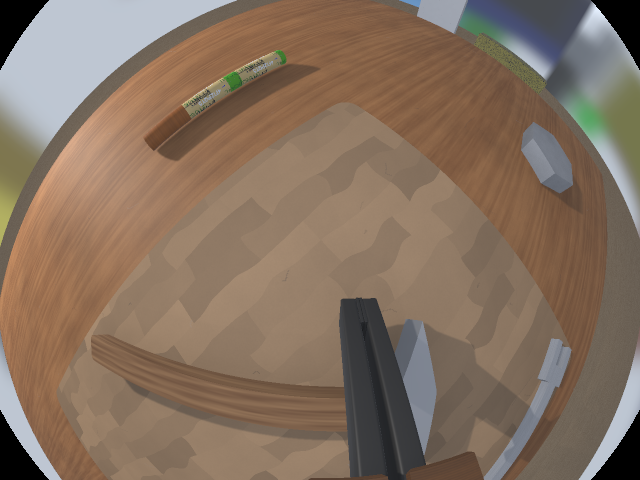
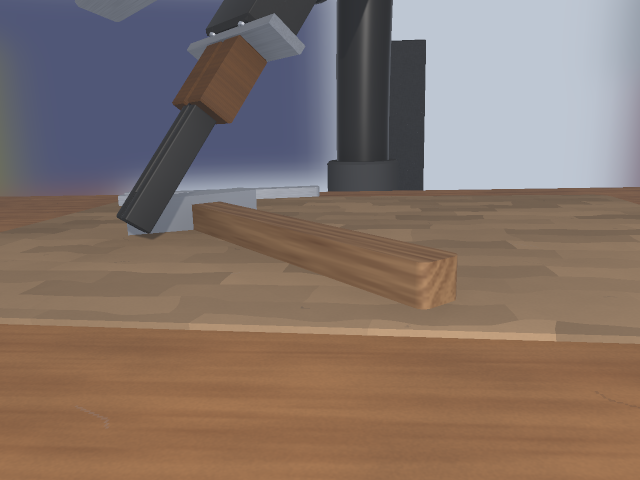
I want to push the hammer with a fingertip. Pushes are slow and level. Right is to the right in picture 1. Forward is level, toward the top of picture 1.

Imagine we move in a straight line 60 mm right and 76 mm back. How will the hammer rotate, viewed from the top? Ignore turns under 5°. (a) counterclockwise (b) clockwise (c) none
b

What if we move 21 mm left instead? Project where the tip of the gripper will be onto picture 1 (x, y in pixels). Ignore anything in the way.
[310, 311]

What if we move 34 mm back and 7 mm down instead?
[354, 377]

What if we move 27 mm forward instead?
[355, 253]
